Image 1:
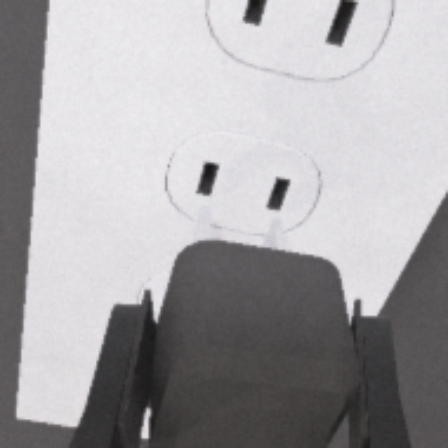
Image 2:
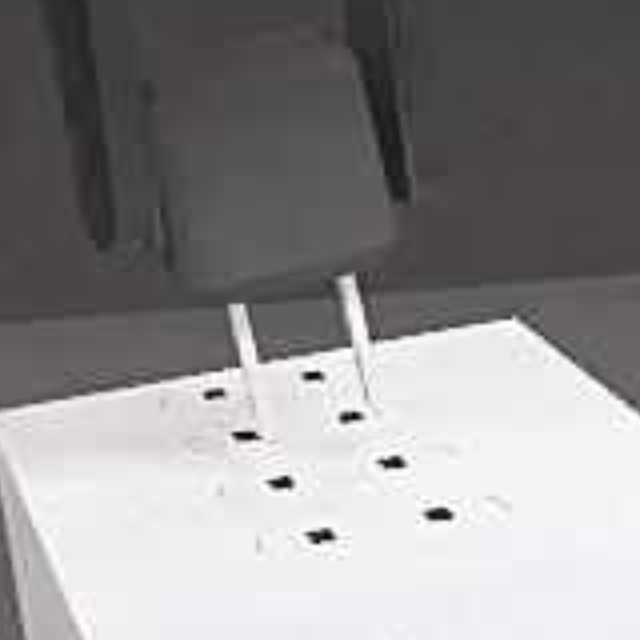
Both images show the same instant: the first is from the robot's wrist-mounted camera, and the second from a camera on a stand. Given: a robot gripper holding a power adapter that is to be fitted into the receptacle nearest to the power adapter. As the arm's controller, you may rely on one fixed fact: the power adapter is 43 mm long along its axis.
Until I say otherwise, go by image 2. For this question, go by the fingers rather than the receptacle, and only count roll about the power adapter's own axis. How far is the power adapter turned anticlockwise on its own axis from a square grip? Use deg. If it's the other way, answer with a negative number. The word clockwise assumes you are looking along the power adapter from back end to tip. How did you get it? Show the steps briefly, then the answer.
Across its tip, its midline runs from [262, 439] to [383, 407]
Square in the fingers, that would run from [265, 442] to [379, 405]
So it's rolled about 15° clockwise
Answer: -15
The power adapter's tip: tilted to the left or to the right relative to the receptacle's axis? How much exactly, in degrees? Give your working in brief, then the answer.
Tip at [322, 423]
30 mm back along its center line: [260, 169]
If it were straight, that would be at [280, 163]
The difference has a component of 20.5 px to the left
At about 8.93 px/mm, that's 20.5 / 8.93 = 2.3 mm
Its back end leans asin(2.3 / 30) = 4° that way, so its tip points to the right
Answer: Right, 4°
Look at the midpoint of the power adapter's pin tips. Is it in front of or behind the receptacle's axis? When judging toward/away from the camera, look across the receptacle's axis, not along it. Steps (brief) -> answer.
Image 2: tip at [322, 423], receptacle at [336, 472]
Image 1: tip at [237, 224], receptacle at [243, 186]
Let g be the gap along the axis, d the offset away from image 2's camera, and s the offset to the right in image 2
s ≈ -0.7 mm
In image 2 it looks 5.7 mm out along the axis: 0.98 g + 0.18 d = 5.7
In image 1 it looks 6.6 mm out along the axis: 0.64 g + 0.74 d - 0.23 s = 6.6
Solving: g = 5.0 mm, d = 4.4 mm
Answer: Behind
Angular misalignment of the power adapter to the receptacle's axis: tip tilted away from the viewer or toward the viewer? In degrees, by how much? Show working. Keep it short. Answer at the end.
If it were straight, the power adapter would be seen about 80° from end-on
It's seen about 77° from end-on
Its back end leans 80 - 77 = 3° toward the viewer, so its tip points away from the viewer
Answer: Away, 3°
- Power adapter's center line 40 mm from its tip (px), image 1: [251, 415]
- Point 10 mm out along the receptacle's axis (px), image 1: [241, 225]
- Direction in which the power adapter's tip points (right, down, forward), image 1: [-0.07, -0.69, 0.72]
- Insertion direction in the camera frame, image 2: [0.16, 0.97, 0.16]
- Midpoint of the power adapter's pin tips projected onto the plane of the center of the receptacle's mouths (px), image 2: [329, 466]
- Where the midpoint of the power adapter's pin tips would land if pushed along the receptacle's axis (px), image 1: [238, 205]
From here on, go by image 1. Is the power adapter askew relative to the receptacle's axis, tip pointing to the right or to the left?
Left
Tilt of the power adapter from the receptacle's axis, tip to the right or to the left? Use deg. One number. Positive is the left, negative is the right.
5
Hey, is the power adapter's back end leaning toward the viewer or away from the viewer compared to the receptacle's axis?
Toward
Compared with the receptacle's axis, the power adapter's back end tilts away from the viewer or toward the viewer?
Toward
